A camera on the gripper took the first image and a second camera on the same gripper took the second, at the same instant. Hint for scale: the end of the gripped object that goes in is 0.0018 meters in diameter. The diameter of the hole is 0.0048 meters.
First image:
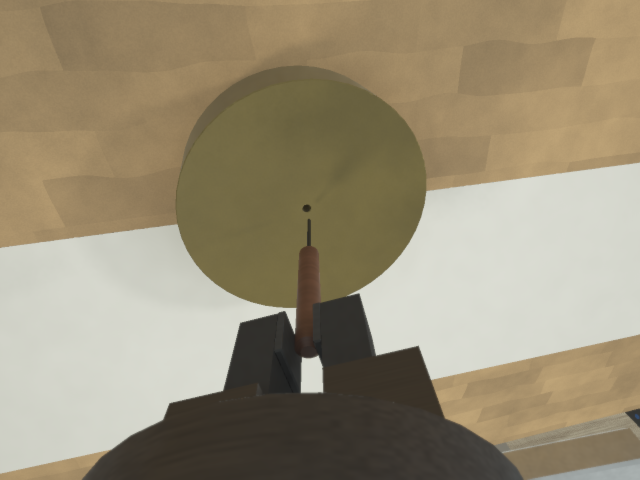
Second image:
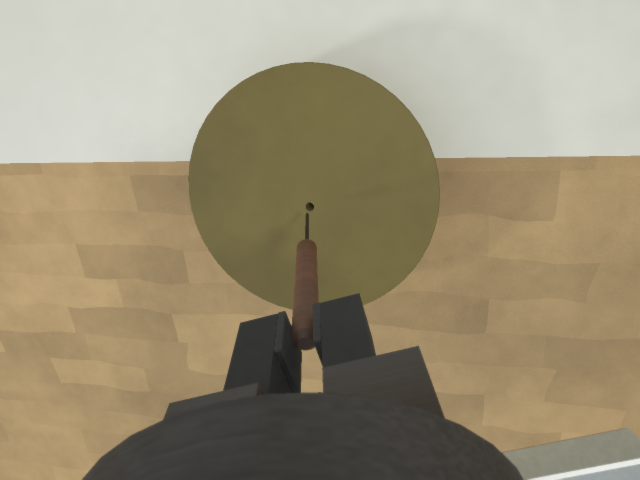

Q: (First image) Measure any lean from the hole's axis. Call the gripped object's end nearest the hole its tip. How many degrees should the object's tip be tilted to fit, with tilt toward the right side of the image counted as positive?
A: -9°
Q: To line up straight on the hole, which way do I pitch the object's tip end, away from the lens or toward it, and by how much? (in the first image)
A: Toward the lens, 9°
